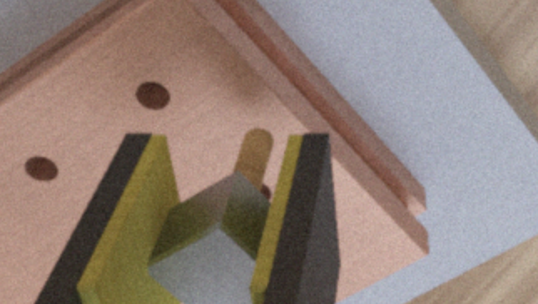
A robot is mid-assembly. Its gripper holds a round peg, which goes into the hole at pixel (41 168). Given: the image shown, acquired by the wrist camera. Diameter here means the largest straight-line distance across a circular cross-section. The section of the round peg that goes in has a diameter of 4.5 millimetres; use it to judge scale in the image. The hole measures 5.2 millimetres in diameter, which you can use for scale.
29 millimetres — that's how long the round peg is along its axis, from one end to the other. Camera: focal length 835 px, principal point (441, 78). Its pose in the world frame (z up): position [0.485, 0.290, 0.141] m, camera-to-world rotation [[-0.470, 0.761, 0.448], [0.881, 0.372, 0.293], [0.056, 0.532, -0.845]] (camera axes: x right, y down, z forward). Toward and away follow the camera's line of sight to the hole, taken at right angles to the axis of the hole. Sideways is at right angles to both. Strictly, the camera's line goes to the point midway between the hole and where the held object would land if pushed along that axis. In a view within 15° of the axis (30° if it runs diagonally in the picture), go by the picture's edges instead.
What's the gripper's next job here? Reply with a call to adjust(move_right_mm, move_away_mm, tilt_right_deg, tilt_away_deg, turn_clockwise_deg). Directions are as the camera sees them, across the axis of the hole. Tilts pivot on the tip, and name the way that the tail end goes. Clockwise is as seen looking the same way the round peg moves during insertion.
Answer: adjust(-28.5, 24.3, 3, -1, 0)
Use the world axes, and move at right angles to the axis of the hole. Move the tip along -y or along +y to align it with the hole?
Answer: -y
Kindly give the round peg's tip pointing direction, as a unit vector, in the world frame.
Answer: [-0.03, 0.05, -1.00]
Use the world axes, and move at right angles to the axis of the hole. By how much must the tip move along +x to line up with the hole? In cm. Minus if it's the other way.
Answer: 2.5
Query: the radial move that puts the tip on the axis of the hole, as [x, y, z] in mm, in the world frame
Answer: [25.0, -27.9, 0.0]
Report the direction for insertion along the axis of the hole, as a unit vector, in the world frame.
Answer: [0.00, 0.00, -1.00]
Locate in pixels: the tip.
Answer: (259, 138)
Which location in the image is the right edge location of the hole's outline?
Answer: (57, 174)
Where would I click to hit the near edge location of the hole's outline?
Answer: (45, 157)
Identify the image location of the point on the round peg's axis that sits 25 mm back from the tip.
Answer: (222, 257)
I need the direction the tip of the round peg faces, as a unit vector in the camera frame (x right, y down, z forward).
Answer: [0.00, -0.53, 0.85]
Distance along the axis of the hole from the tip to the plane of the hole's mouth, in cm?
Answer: 0.6 cm
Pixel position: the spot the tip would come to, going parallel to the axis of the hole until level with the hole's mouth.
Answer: (264, 115)
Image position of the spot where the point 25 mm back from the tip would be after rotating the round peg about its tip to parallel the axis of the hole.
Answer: (234, 257)
